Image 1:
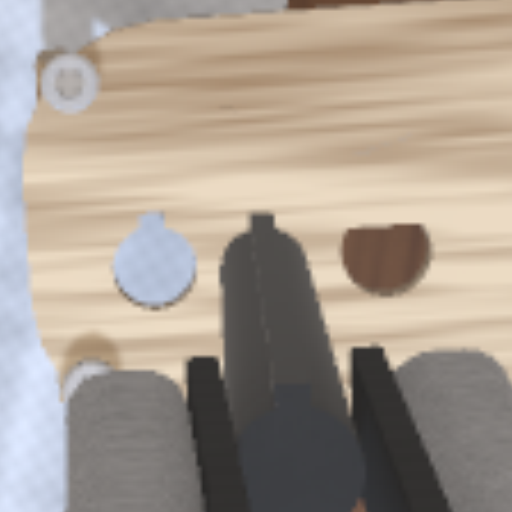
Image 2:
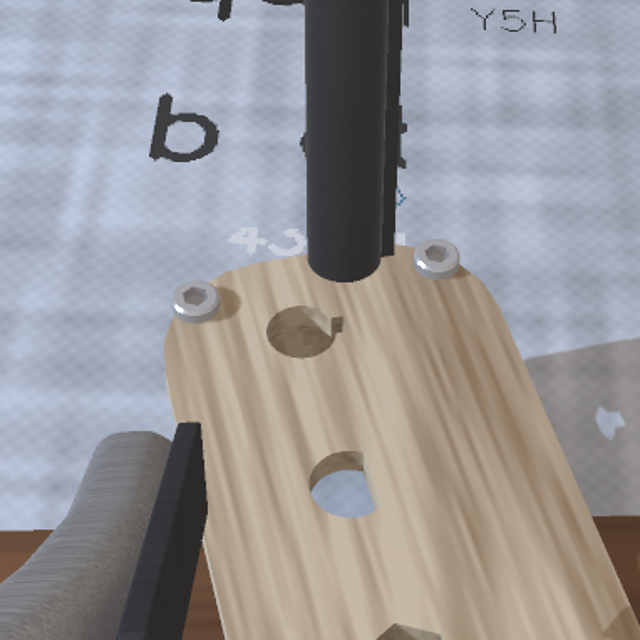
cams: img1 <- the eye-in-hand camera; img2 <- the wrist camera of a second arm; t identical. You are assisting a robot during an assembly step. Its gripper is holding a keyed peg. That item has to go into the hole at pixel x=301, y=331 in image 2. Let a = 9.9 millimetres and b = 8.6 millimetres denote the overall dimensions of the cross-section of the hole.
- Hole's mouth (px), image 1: [155, 268]
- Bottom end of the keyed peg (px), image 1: [264, 270]
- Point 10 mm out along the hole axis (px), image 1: [157, 283]
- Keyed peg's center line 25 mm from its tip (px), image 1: [272, 318]
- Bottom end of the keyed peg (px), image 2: [344, 256]
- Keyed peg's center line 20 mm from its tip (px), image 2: [345, 114]
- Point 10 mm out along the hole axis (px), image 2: [301, 275]
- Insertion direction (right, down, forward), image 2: [-0.04, 0.73, 0.68]
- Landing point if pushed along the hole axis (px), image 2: [340, 387]
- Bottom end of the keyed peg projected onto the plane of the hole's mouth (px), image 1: [249, 236]
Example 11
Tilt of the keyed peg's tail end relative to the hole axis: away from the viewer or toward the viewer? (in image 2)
Away
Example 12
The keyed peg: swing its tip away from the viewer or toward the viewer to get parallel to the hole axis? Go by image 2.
Away
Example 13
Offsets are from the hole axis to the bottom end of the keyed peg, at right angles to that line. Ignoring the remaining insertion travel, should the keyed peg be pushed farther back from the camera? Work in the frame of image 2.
Yes.
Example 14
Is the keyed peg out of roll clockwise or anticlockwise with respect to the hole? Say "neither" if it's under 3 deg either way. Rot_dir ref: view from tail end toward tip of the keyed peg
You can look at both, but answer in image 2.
neither
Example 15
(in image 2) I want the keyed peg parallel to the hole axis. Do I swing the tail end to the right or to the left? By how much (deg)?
Right, 0.7 deg
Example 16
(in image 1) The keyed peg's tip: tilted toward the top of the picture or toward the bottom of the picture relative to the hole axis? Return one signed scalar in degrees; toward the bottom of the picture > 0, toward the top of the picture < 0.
-0.2
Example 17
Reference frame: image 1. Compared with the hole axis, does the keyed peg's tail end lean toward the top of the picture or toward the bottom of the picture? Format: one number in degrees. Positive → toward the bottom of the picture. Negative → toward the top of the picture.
0.2
